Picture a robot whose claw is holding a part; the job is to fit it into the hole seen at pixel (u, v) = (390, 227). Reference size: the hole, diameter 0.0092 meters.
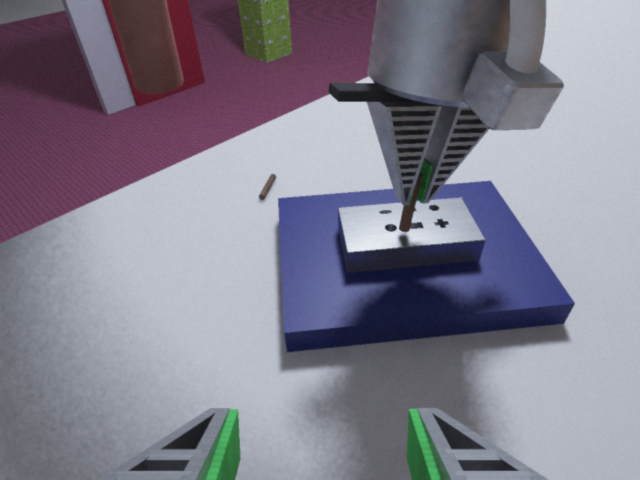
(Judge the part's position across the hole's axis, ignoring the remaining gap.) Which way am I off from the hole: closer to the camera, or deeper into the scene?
Closer to the camera.
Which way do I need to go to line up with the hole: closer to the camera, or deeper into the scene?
Deeper into the scene.
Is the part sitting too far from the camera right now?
No
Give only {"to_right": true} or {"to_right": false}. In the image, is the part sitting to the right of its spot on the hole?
{"to_right": true}
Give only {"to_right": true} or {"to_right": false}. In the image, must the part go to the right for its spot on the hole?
{"to_right": false}
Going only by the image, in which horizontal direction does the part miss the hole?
Rightward
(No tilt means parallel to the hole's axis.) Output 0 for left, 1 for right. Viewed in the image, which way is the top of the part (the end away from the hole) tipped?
1
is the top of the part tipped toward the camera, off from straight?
no
